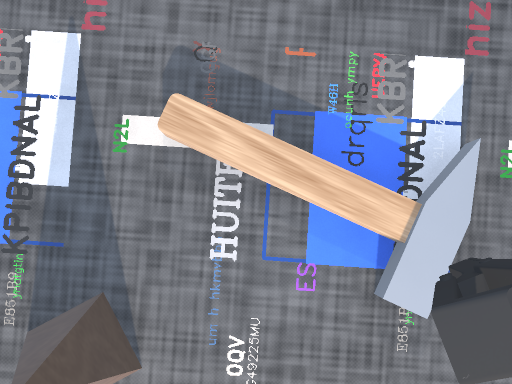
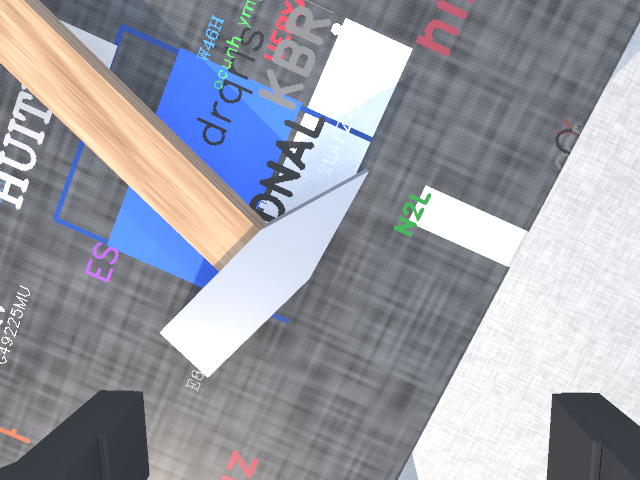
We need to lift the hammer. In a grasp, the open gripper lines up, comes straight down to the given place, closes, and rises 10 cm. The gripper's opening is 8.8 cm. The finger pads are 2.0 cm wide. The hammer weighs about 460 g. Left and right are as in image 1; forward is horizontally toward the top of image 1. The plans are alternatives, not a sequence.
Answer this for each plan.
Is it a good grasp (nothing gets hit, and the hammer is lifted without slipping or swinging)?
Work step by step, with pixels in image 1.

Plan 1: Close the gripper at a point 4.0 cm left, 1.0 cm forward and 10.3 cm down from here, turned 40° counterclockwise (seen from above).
Open fingertips: [381, 287] and [455, 152]
Their height above the table: 0.5 cm
Way in: a finger hits the hammer at [478, 151].
Answer: No

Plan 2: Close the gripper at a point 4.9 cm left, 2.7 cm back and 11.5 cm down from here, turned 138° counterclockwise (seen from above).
Open fingertips: [328, 256] and [469, 309]
Their height above the table: -0.6 cm
Way in: a finger hits the table at [334, 240].
Answer: No
